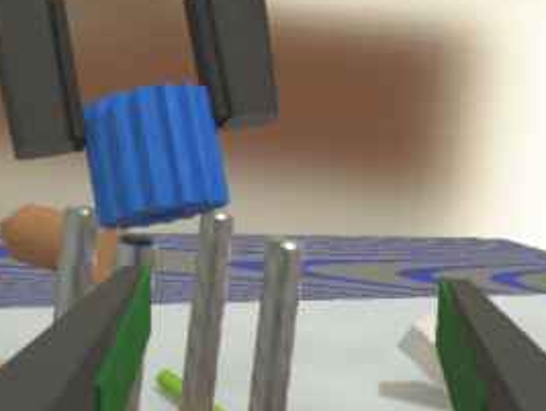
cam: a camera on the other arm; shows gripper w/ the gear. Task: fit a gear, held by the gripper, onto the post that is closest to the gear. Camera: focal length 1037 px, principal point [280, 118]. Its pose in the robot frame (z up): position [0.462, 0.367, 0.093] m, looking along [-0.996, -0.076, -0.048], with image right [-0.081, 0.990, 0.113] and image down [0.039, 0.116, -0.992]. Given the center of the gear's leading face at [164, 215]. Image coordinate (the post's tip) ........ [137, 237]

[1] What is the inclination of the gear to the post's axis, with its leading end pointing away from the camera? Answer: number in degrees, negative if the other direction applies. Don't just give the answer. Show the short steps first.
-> If it were straight, the gear would be seen about 81° from end-on
It's seen about 98° from end-on
Its tail end leans 98 - 81 = 17° away from the camera, so its leading end points toward the camera
Answer: -17

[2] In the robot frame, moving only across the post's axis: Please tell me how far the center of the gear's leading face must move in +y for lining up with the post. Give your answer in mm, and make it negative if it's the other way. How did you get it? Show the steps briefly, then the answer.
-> Move right ≈ -4.1 mm, along [-0.19, 0.98, 0.00]
Move away from the camera ≈ 2.2 mm, along [-0.98, -0.19, 0.00]
y: -4.1 × 0.98 + 2.2 × -0.19 = -4.4 mm
Answer: -4.4

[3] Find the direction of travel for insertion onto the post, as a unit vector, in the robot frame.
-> [0.00, 0.00, -1.00]

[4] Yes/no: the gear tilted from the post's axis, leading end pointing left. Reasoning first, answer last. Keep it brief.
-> Leading end at [164, 215]
10 mm back along its center line: [154, 156]
If it were straight, that would be at [171, 154]
The difference has a component of 16.7 px left
At about 6.09 px/mm, that's 16.7 / 6.09 = 2.7 mm
Its tail end leans asin(2.7 / 10) = 16° that way, so its leading end points right
Answer: No

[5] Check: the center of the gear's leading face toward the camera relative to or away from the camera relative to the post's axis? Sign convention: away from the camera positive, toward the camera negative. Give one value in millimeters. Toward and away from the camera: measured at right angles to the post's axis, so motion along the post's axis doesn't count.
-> -2.2

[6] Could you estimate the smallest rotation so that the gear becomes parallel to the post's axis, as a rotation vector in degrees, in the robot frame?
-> [-19, 14, 0]

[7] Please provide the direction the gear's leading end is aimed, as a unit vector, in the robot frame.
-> [0.23, 0.32, -0.92]

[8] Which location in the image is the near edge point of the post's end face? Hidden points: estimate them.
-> [136, 240]

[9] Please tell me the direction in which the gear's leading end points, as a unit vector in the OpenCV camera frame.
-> [0.20, 0.96, -0.21]

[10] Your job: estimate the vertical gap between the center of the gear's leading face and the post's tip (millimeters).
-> 4.5 mm

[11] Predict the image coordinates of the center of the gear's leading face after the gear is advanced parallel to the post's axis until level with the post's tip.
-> [162, 242]

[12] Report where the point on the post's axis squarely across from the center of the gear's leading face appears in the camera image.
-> [140, 210]
